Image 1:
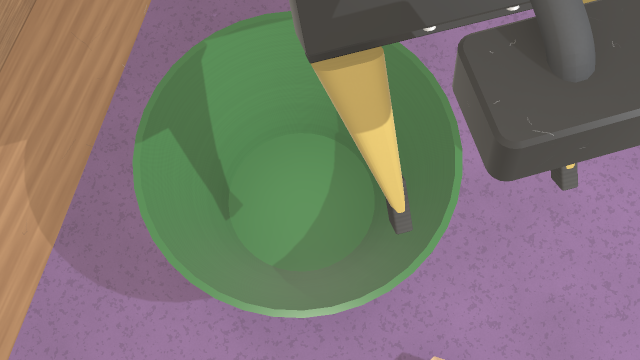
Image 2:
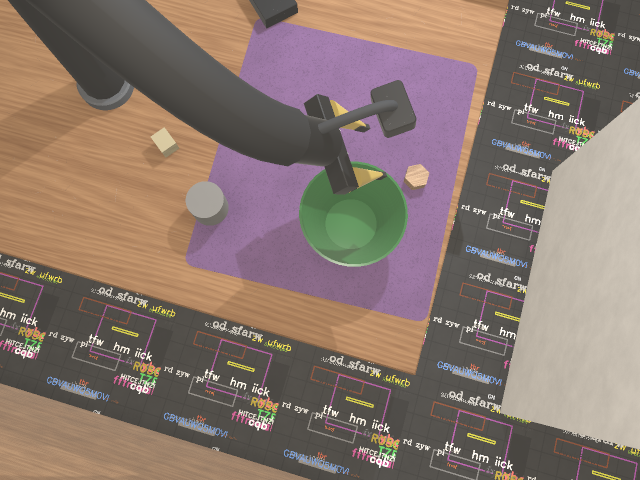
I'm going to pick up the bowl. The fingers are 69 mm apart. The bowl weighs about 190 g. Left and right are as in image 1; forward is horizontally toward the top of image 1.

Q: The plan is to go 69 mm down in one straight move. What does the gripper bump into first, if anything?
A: The bowl
